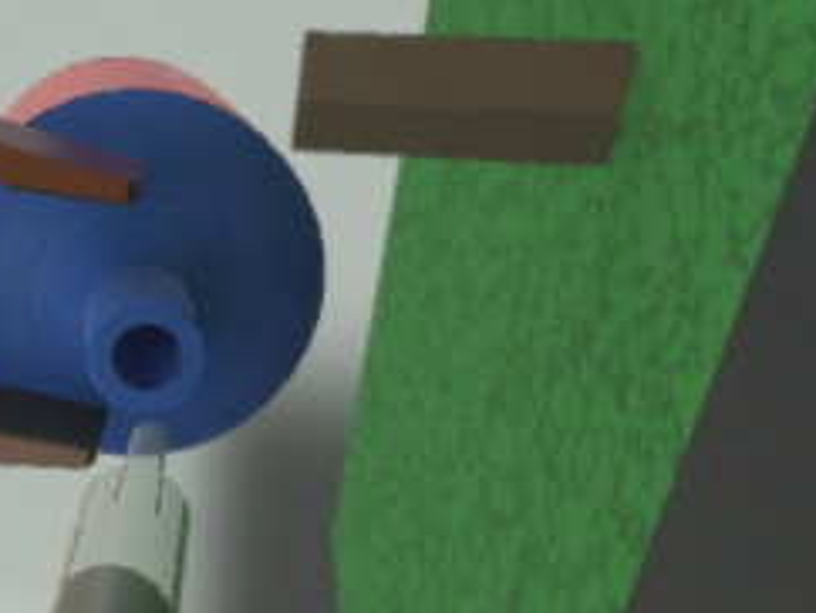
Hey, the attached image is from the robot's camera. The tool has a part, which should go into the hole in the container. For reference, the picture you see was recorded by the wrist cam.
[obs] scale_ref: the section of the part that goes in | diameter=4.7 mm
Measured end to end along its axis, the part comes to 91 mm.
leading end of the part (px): x=150, y=437
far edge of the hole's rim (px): x=152, y=390
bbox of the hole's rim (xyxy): [111, 323, 182, 390]
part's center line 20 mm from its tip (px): x=133, y=517
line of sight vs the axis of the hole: 18°
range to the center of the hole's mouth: 15.2 cm
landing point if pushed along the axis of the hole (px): x=145, y=404

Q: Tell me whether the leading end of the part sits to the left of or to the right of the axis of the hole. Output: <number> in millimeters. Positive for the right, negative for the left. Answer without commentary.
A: -1.2

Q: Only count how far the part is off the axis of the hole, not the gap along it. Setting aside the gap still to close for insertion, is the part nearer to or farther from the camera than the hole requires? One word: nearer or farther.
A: farther

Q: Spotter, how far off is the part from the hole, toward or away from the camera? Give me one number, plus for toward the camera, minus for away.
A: -5.9 mm
